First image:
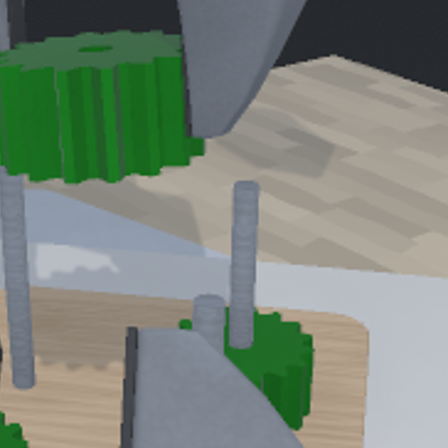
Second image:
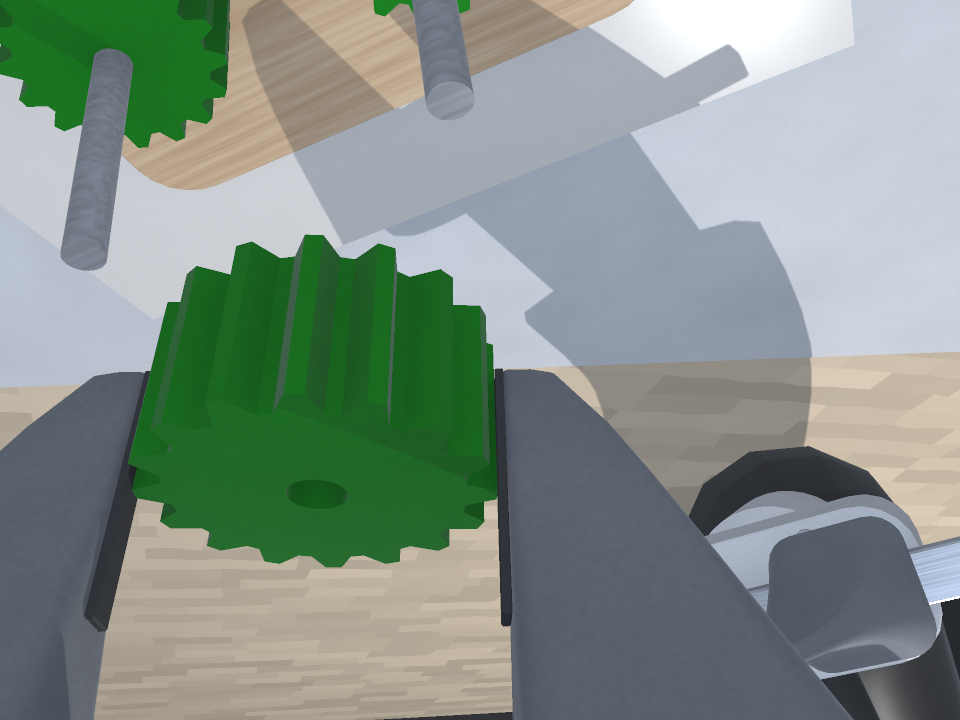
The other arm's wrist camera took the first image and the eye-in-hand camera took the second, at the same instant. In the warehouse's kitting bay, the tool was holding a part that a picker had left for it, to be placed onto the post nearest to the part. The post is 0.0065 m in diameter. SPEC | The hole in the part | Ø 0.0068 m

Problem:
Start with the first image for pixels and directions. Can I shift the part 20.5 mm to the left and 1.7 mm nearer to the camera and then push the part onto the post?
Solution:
No. That move goes the wrong way. Swing the part's rear end 4° to the right and 6° nearer to the camera, pivoting on its leading end. Move the part 20.5 mm to the right and 1.7 mm nearer to the camera. Then guide it straight on.
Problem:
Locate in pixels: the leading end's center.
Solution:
[102, 153]
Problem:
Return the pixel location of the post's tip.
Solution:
[209, 301]
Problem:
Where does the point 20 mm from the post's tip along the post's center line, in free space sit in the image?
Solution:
[211, 209]
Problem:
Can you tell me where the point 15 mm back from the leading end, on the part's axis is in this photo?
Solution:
[97, 75]
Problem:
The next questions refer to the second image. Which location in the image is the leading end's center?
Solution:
[331, 347]
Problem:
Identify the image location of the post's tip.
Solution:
[450, 101]
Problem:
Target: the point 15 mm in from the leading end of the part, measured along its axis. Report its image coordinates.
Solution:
[321, 455]
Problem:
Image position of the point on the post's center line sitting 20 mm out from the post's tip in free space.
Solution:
[467, 213]
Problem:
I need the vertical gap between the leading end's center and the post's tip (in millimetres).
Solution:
30.6 mm
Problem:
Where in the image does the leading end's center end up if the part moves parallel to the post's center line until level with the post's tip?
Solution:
[324, 168]
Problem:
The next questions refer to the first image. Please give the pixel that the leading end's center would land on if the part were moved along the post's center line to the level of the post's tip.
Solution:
[106, 297]
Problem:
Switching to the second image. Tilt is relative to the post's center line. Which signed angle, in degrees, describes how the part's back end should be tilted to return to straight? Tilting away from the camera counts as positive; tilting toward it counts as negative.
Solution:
+3°
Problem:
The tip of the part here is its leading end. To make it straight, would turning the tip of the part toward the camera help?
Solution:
Yes
